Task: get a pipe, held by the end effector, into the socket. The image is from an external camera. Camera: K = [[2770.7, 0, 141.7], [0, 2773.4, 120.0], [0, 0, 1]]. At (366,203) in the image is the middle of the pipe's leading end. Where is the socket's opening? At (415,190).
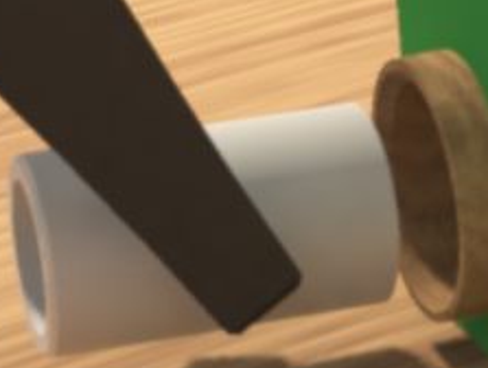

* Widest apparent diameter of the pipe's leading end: 202 px
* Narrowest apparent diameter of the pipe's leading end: 55 px
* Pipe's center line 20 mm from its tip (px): (230,224)
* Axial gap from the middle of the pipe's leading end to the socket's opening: 5.6 mm
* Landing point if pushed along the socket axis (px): (404,196)

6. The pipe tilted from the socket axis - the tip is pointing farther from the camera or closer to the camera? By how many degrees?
0.2 deg closer

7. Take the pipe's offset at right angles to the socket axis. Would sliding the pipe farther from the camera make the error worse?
Yes

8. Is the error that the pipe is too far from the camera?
Yes

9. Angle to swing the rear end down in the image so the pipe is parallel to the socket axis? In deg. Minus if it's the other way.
+1.2
